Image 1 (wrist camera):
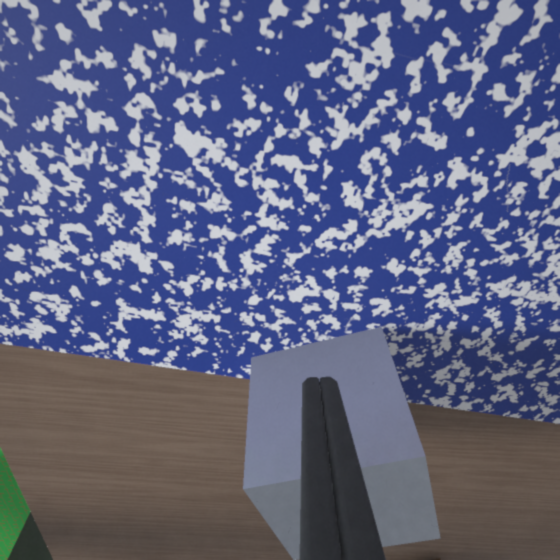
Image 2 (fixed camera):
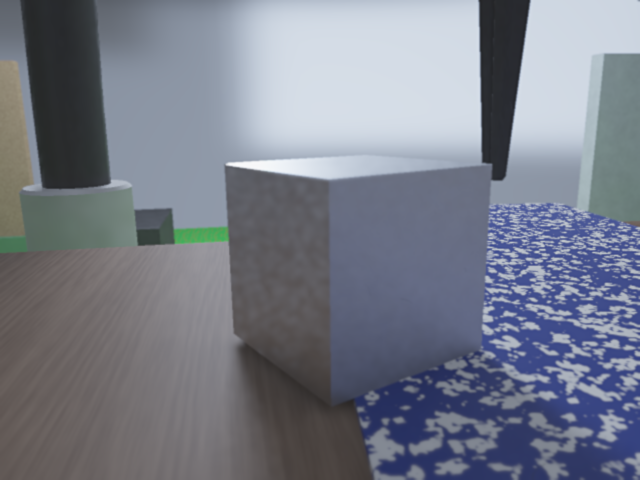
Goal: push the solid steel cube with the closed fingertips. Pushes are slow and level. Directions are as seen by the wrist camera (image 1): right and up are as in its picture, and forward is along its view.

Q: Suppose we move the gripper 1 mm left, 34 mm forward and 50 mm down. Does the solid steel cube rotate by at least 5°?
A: Yes.

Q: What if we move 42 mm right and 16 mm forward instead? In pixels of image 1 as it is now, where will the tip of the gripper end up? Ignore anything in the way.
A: [441, 368]

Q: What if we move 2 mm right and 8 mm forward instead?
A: [321, 374]

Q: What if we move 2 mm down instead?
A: [319, 389]
